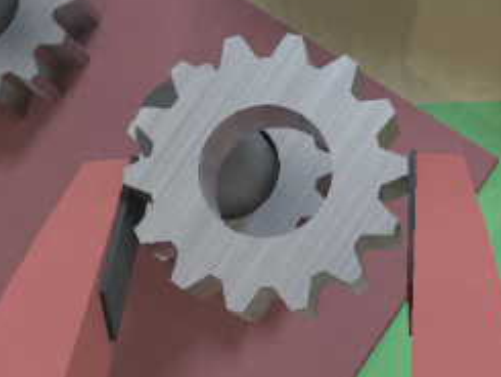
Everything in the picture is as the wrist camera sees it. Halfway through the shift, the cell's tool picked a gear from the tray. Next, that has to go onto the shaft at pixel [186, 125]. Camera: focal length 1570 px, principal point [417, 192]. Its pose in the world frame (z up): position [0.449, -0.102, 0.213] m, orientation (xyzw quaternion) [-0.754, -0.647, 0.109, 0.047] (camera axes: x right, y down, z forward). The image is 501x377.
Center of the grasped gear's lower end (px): [278, 189]
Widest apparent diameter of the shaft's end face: 104 px
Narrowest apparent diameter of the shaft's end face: 98 px
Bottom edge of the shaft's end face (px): [184, 176]
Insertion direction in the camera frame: [0.10, 0.21, 0.97]
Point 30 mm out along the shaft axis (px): [112, 50]
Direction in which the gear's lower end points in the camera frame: [0.03, 0.17, 0.99]
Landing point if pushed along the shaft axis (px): [292, 205]

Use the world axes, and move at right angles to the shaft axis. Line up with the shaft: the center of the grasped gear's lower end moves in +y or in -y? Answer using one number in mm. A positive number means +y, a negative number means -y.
-11.4

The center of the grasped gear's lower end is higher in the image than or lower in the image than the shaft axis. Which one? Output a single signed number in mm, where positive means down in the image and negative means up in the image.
10.0

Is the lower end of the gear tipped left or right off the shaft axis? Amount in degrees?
Left, 4°

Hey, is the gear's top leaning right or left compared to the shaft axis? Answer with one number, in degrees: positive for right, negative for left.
4

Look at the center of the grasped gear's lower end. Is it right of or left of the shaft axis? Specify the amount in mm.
Right, 13.0 mm

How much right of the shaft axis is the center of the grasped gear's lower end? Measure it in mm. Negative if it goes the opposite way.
13.0

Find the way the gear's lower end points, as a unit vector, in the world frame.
[-0.05, -0.06, -1.00]

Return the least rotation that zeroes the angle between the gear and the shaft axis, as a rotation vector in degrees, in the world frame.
[4, -3, 0]

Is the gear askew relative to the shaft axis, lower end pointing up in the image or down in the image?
Up
